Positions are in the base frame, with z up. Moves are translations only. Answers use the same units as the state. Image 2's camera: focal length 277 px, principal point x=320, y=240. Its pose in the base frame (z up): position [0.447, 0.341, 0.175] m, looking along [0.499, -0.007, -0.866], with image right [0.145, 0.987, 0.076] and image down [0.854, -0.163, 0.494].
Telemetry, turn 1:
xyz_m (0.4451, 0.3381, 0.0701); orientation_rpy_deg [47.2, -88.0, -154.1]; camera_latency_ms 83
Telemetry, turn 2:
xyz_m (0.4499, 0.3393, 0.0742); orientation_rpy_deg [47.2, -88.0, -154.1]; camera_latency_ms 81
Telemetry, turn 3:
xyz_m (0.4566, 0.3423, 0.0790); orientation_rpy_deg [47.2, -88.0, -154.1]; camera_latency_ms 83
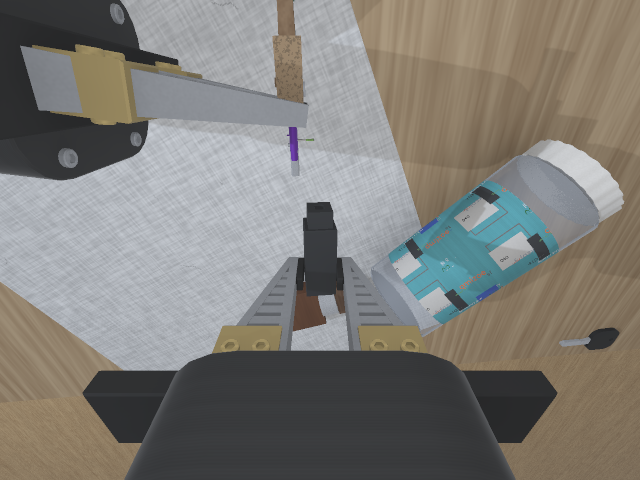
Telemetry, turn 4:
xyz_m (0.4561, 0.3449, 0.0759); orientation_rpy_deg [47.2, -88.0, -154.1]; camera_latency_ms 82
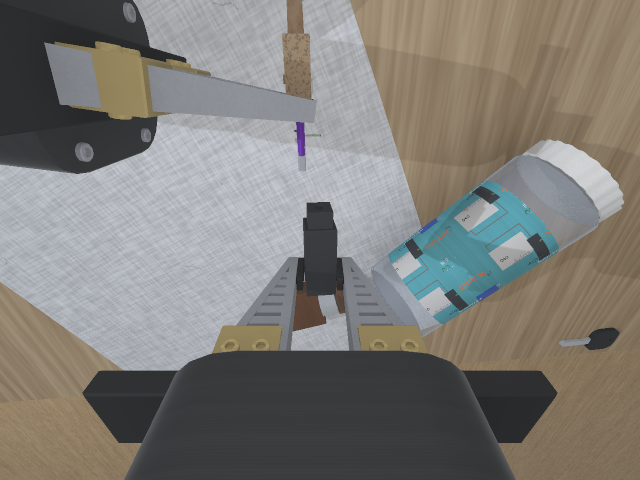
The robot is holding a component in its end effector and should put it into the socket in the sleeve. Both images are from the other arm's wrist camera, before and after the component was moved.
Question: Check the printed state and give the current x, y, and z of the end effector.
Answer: (0.4561, 0.3449, 0.0759)
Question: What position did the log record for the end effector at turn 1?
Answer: (0.4451, 0.3381, 0.0701)
